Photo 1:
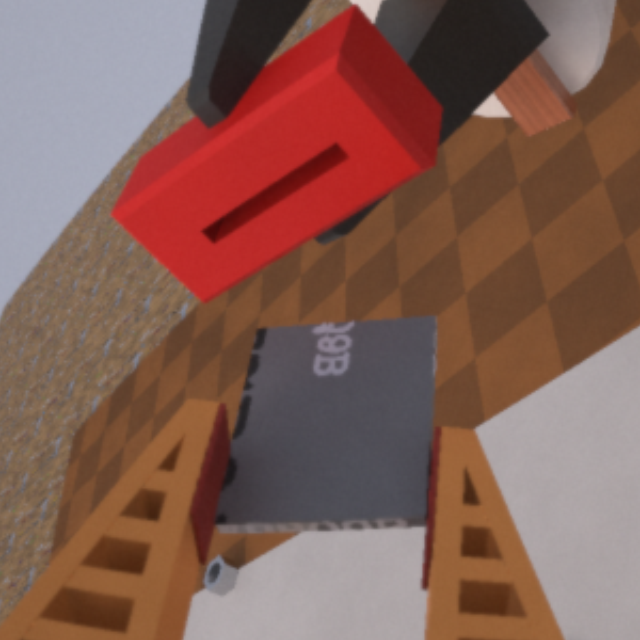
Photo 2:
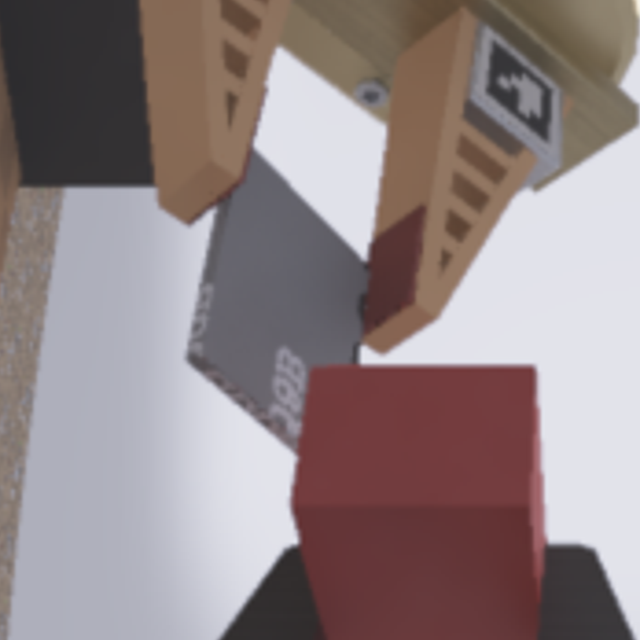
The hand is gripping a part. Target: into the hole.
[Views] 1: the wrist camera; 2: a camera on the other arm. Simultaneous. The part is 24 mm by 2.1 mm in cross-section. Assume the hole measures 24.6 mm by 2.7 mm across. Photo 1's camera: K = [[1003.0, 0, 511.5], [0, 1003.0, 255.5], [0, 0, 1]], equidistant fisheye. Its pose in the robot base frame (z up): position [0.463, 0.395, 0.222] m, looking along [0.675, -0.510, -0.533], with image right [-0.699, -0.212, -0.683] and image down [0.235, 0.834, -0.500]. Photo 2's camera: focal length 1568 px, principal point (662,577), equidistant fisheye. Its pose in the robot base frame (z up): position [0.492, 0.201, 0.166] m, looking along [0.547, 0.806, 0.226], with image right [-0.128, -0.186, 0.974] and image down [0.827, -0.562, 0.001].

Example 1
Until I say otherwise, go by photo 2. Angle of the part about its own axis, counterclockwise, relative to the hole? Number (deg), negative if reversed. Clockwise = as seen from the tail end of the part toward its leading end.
-29
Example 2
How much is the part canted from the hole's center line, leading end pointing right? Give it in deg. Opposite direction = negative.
2
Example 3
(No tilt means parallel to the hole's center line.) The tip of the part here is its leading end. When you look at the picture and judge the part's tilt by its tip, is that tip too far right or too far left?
The tip is too far right.
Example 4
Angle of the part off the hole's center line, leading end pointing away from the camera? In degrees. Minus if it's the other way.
0
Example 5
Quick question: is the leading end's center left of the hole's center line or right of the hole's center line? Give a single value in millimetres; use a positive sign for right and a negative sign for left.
-17.2
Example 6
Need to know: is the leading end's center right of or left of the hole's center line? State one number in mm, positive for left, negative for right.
17.2
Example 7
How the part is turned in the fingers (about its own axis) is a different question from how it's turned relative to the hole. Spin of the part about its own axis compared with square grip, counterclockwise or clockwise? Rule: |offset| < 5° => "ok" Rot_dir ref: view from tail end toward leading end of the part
Counterclockwise
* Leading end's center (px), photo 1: (346,326)
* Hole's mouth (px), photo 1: (271,195)
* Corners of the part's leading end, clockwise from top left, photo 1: (257,327), (435,314), (437,326), (261,338)
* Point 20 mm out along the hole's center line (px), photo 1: (239,294)
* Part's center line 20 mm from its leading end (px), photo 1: (330,443)
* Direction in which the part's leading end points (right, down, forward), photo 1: [-0.02, -0.63, 0.77]
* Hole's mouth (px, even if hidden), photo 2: (436,493)
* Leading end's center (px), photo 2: (269,424)
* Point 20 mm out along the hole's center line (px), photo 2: (450,338)
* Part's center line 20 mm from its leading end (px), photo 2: (290,281)
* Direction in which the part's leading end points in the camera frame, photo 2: [0.04, 0.84, -0.55]
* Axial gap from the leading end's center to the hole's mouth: 8.9 mm
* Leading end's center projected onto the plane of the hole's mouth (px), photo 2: (256,495)
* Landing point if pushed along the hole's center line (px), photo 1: (354,283)
